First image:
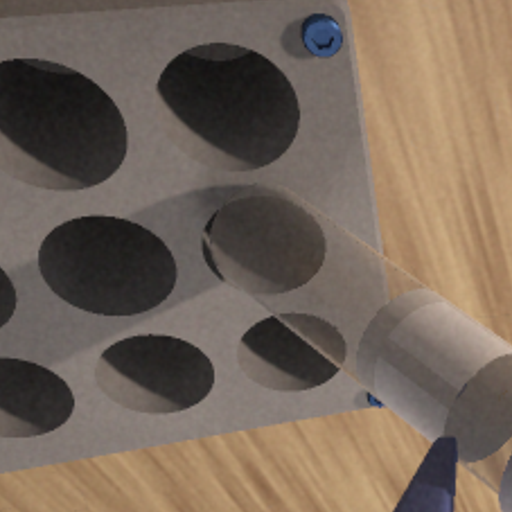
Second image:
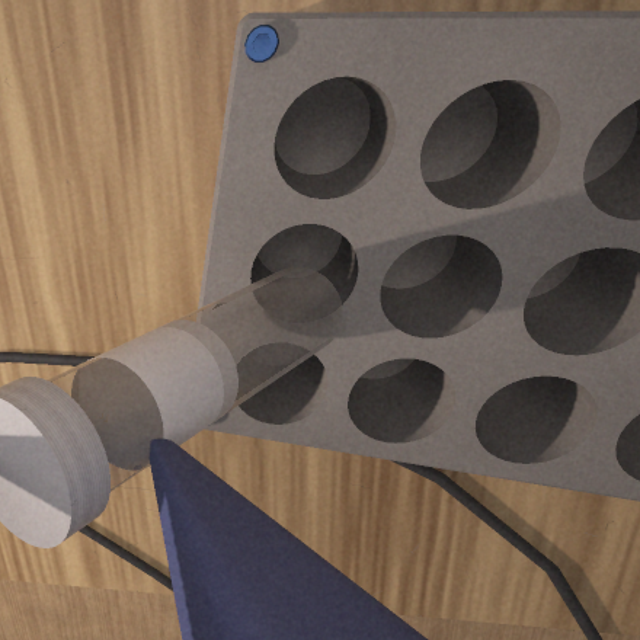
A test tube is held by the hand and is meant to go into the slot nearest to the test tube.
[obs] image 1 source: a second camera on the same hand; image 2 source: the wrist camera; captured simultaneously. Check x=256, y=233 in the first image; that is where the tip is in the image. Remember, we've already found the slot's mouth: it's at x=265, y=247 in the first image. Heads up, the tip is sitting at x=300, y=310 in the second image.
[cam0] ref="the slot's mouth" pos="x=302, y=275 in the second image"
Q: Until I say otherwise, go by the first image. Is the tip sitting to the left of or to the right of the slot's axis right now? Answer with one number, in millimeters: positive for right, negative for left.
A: -1.0

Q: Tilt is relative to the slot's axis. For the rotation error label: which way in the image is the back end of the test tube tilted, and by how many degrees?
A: Right, 28.2°

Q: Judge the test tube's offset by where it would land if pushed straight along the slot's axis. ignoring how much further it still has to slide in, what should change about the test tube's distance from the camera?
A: make it farther

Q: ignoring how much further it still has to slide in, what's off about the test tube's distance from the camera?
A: it's too close

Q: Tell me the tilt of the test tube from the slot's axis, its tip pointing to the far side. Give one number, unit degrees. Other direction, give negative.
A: 4.8

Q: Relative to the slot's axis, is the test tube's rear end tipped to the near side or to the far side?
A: Near side
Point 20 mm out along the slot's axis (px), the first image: x=278, y=313
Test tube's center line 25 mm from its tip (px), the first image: x=337, y=293
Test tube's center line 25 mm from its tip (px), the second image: x=243, y=342
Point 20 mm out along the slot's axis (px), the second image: x=306, y=301
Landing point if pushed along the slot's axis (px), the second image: x=299, y=304
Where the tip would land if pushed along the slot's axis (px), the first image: x=254, y=218

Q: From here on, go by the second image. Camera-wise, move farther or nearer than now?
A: Nearer

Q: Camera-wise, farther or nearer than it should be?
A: Farther
